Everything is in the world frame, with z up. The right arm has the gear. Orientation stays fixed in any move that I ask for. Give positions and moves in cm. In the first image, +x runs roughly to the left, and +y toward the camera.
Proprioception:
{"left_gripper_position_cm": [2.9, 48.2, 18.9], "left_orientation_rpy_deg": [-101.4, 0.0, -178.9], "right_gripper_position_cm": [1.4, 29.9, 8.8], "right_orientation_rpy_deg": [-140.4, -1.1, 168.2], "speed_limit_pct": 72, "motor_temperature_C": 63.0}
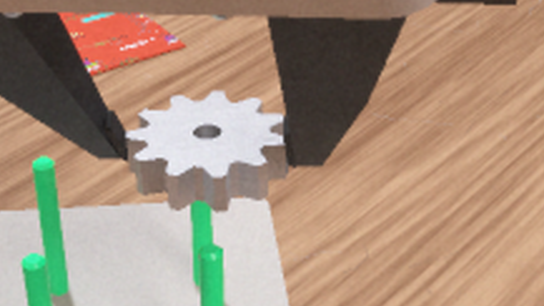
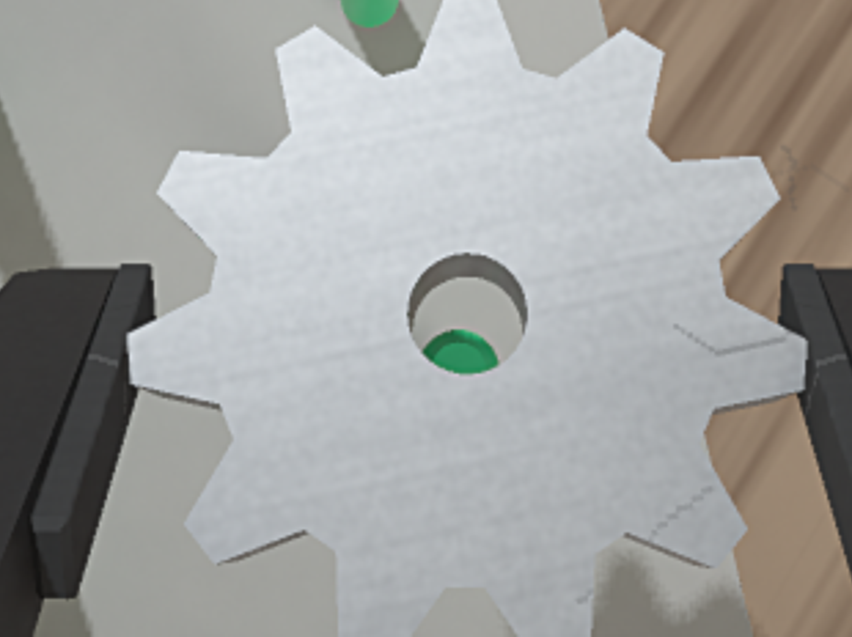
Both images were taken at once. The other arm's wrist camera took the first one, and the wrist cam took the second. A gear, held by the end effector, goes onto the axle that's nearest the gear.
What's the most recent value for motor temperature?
63.0 C
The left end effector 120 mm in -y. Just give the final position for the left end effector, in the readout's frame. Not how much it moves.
[2.9, 36.2, 18.9]
